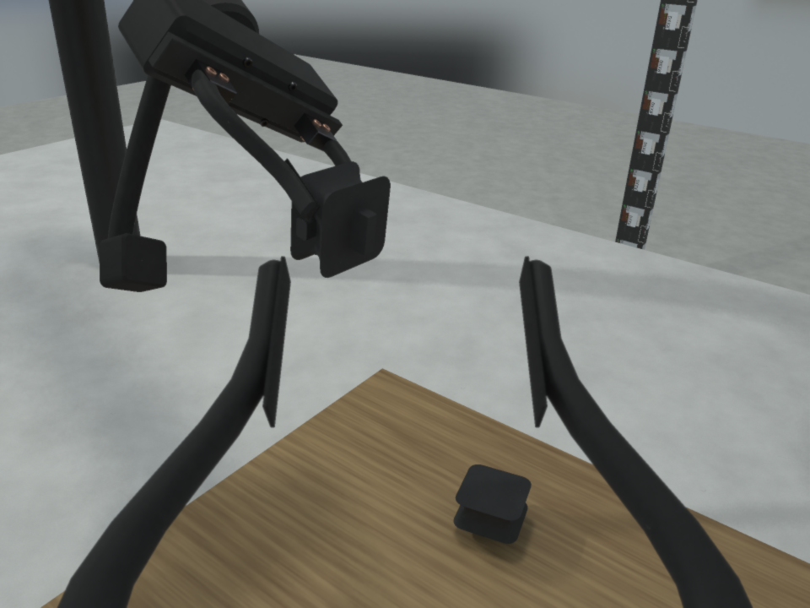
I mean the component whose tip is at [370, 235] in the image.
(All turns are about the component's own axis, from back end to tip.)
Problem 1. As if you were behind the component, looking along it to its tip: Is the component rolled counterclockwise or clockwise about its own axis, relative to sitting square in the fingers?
Clockwise
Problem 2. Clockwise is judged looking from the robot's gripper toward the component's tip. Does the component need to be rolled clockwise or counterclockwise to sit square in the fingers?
Counterclockwise
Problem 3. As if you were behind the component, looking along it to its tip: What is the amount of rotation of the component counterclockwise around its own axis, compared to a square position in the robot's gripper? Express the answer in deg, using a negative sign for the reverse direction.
-29
